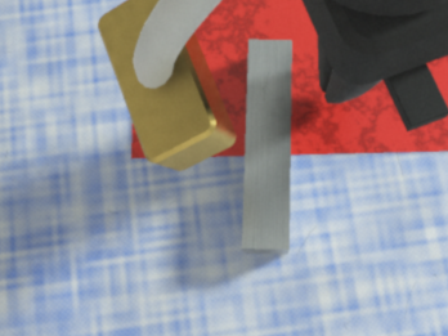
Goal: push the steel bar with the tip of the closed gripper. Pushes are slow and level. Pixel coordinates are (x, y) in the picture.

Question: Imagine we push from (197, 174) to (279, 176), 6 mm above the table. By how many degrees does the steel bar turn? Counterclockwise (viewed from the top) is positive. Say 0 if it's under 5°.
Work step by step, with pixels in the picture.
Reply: In the picture, it goes mostly right.
The center of mass is at (268, 145).
The push's line passes below the center of mass.
Pushing right, below the center of mass, turns it counterclockwise.
Answer: 28
